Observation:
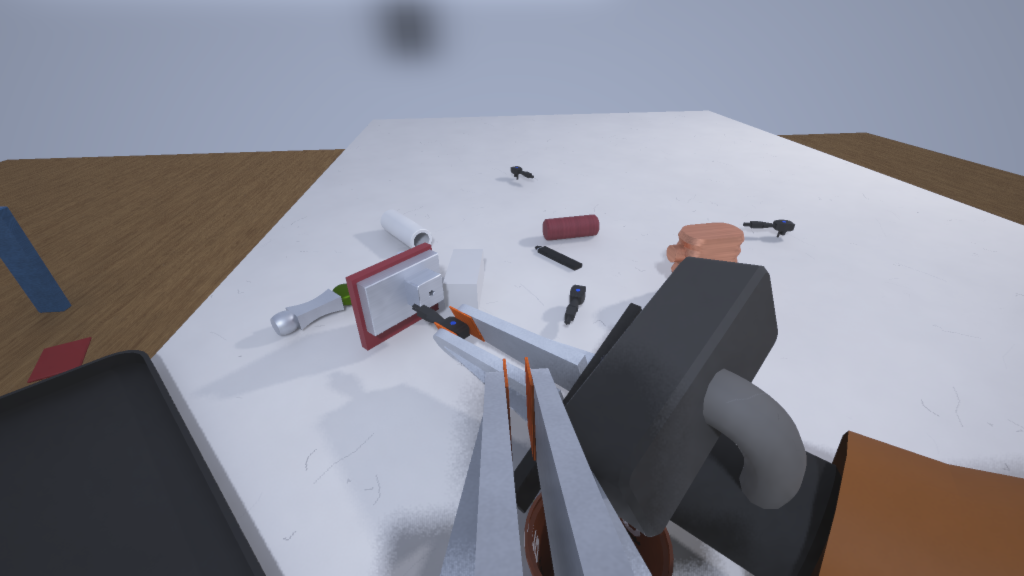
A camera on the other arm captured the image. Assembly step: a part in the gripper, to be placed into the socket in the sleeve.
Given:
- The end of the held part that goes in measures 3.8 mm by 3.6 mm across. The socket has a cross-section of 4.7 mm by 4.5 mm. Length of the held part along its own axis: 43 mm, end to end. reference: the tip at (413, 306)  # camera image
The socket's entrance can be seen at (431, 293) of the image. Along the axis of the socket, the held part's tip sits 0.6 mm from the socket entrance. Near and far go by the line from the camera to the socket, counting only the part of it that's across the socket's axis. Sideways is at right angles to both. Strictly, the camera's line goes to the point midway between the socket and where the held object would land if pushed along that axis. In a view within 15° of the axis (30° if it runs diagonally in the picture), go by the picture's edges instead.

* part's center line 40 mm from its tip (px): (460, 332)
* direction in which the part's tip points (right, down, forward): [-0.76, -0.33, 0.57]
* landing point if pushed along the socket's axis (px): (413, 305)
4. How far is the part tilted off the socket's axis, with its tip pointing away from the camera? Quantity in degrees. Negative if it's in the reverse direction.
+1.2
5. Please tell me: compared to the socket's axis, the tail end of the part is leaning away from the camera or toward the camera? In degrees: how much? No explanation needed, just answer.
toward, 1.2°
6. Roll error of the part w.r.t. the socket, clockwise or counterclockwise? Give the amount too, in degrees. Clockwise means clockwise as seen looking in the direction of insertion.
Unclear from this view: somewhere between 29.0° clockwise and 26.0° counterclockwise. I'd look again from closer, or from another side.
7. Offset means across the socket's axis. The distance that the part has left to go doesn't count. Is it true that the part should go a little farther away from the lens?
Yes
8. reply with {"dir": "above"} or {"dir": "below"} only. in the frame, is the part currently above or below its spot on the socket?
{"dir": "below"}
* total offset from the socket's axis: 0.0147 m
